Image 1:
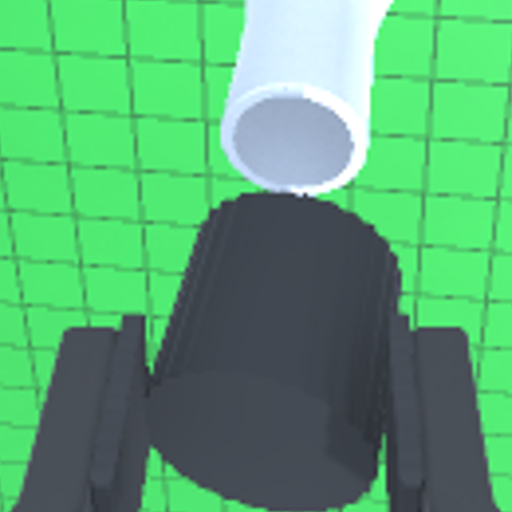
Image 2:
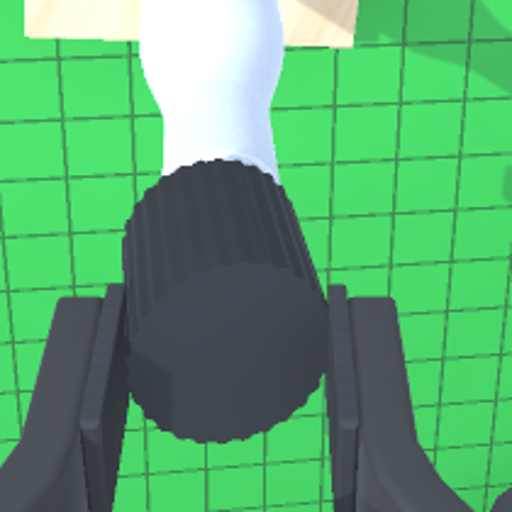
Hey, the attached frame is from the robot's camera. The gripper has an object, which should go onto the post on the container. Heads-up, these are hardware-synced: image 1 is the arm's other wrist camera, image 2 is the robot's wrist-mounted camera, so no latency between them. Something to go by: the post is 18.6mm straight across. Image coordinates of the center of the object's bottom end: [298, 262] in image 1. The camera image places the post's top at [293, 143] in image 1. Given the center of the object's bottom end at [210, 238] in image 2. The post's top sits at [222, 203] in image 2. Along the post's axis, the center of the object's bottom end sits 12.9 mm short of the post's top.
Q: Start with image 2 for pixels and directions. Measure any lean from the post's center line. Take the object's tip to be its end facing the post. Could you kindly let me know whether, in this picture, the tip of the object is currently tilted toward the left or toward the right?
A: The tip is tilted toward the left.
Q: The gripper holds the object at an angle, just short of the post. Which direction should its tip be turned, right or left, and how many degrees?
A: Right, 6 degrees
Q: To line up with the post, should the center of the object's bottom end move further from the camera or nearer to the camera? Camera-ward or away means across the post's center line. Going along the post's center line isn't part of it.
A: further
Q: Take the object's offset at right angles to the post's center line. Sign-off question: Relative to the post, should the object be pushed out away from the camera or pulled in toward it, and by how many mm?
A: Out away from the camera, 5.3 mm
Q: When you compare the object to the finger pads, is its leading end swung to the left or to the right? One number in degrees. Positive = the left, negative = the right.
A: 11
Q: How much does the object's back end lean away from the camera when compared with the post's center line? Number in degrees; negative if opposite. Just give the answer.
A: -4
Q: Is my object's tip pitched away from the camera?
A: Yes.
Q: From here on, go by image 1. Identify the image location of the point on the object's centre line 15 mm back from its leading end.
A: [268, 392]
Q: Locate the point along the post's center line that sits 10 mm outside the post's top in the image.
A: [283, 207]
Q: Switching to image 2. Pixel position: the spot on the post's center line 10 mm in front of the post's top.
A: [224, 252]
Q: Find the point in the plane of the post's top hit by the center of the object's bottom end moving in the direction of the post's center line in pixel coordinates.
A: [208, 175]
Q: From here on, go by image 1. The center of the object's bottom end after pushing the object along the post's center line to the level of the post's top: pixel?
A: [309, 175]
